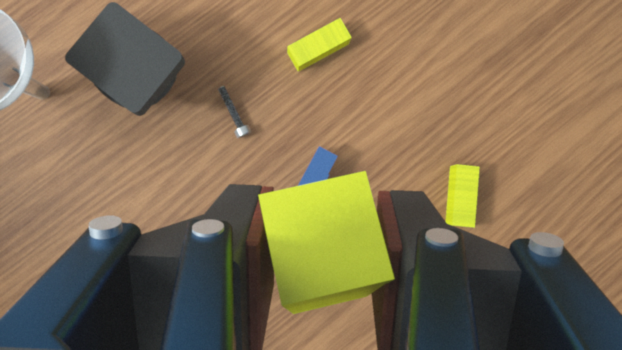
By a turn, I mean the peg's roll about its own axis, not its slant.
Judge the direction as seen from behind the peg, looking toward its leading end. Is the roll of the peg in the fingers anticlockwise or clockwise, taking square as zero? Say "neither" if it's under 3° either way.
Anticlockwise

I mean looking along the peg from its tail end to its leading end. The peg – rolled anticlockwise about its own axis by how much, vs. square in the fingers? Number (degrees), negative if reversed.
+15

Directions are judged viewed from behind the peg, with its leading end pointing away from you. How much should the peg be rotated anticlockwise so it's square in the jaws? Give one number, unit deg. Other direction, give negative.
-15

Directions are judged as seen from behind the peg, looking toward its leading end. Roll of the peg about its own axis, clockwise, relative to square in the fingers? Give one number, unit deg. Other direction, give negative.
-15
